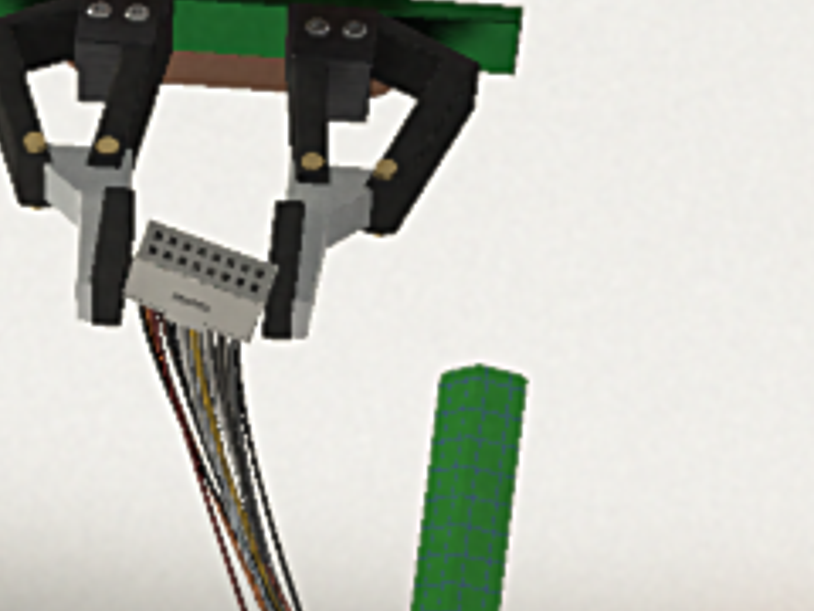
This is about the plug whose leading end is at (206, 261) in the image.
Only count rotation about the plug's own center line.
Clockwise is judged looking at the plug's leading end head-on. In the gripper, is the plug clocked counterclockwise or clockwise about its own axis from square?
Clockwise
